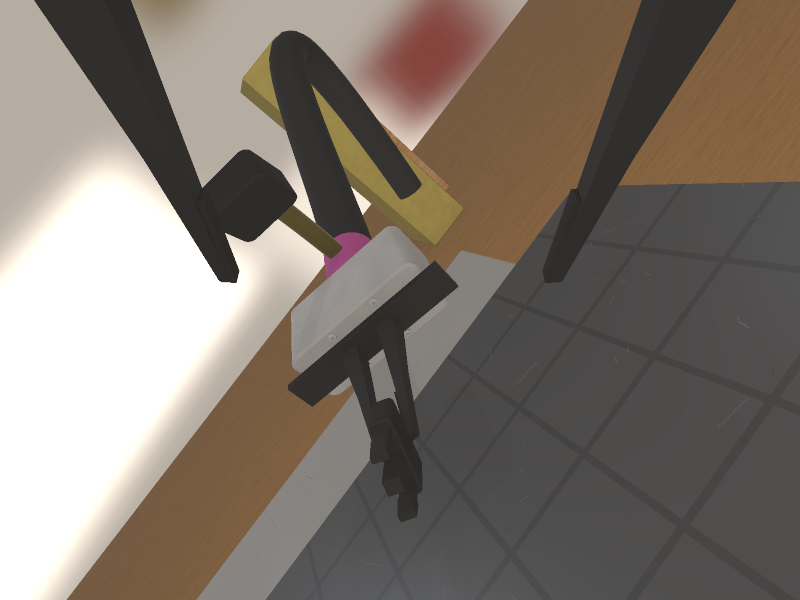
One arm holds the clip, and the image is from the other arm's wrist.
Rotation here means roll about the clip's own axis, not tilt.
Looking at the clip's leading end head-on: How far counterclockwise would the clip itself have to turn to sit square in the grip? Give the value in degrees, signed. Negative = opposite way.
+19
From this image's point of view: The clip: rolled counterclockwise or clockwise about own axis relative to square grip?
clockwise
